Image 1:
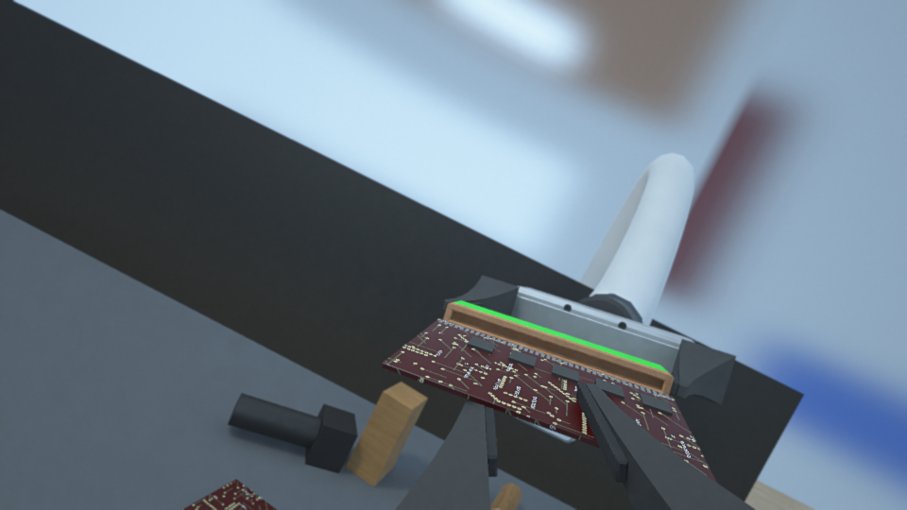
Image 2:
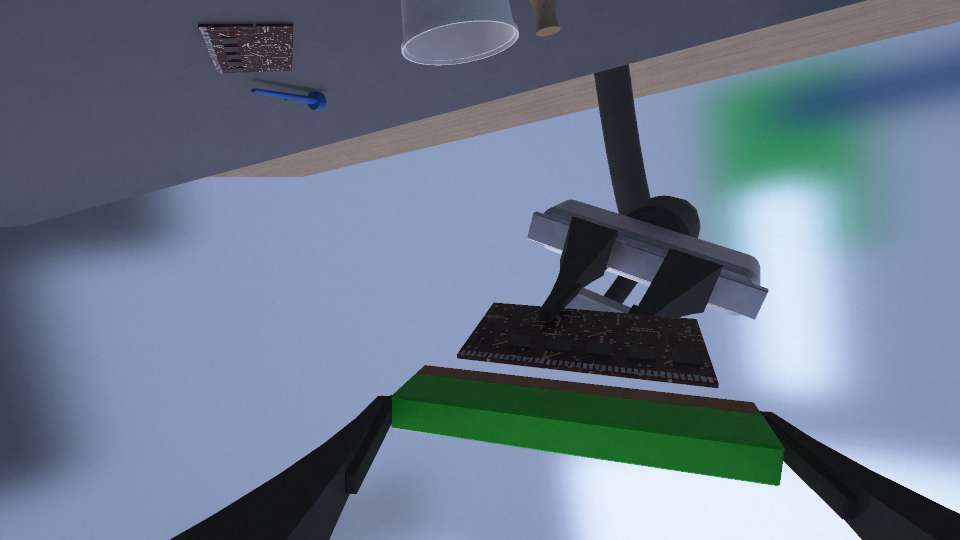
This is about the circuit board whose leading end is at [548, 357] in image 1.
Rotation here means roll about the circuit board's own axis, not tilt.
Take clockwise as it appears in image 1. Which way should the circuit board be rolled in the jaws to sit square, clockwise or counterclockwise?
Counterclockwise
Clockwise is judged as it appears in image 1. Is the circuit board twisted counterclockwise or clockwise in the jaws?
Clockwise
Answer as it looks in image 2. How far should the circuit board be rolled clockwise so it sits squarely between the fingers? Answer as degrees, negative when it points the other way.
14
